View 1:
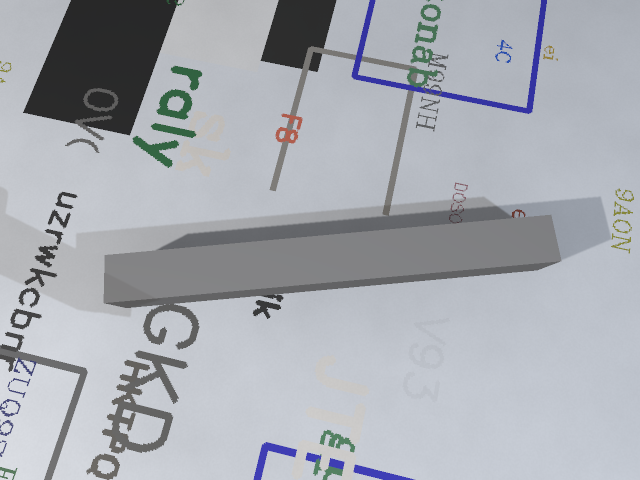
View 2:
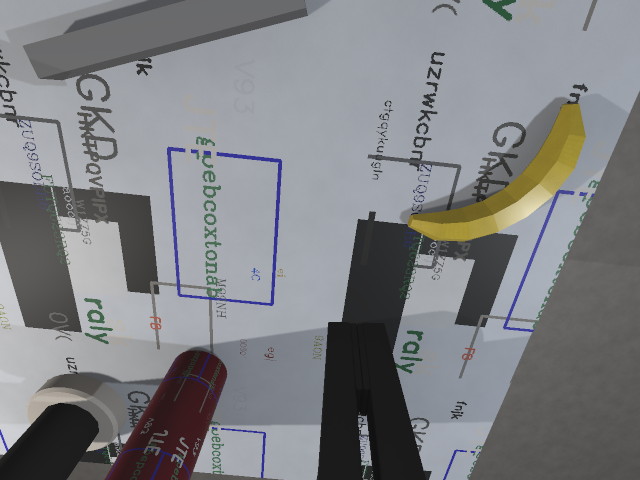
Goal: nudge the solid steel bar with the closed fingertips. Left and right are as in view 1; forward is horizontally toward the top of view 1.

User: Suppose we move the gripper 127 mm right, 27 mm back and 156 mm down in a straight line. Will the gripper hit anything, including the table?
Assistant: Yes.
